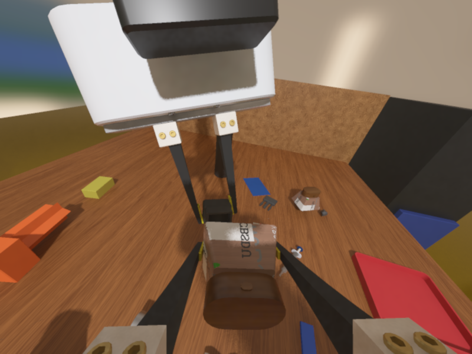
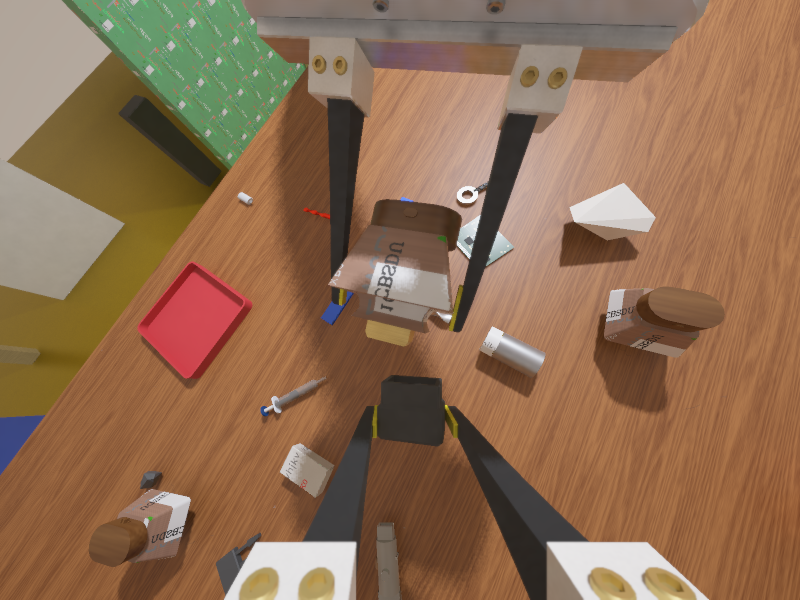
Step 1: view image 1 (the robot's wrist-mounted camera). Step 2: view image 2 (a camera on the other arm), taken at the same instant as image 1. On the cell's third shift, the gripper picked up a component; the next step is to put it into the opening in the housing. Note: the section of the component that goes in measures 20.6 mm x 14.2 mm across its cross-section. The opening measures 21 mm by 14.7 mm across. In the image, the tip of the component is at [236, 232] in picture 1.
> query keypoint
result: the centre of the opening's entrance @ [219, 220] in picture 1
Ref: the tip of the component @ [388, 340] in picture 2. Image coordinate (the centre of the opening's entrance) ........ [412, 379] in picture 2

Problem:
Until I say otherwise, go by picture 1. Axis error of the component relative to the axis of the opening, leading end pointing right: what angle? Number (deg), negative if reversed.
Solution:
11

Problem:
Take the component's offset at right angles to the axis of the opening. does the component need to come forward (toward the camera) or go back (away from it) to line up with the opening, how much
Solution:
forward, 5.5 mm

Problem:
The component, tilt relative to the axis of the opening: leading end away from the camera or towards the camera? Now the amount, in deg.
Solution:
Away, 5°

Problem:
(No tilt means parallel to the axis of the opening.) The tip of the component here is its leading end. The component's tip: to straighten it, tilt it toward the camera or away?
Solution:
Toward, by 5°.
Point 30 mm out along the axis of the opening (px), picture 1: [226, 243]
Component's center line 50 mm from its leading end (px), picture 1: [242, 288]
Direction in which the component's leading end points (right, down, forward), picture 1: [-0.03, -0.35, 0.93]
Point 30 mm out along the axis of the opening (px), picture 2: [413, 314]
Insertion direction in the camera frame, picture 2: [-0.02, 1.00, -0.09]
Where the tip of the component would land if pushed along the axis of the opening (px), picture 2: [387, 377]
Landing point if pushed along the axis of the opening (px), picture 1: [231, 220]

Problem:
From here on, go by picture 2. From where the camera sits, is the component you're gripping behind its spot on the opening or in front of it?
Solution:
Behind

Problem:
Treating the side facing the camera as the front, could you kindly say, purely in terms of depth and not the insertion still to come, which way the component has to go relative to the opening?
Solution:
Toward the front
